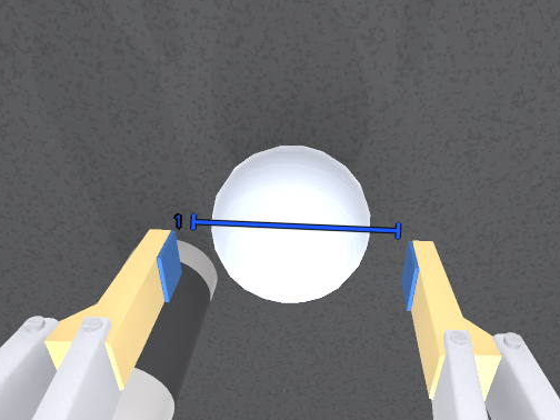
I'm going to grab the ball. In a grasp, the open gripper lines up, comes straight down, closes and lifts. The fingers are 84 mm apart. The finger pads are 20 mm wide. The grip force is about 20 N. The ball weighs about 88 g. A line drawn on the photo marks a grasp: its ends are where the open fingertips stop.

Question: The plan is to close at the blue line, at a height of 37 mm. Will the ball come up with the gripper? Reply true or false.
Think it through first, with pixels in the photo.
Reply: Open fingertips: (193, 221) and (398, 230)
Way in: clear.
The fingers overlap it by 28 mm from their tips.
Width at the pads: 63 mm
Once gripped, the pads press on it about 10° from head-on.
Weight: about 88 g
Center of mass: (292, 223), 2 mm horizontally from the middle of where it's gripped
The pads can hold that.
Answer: true
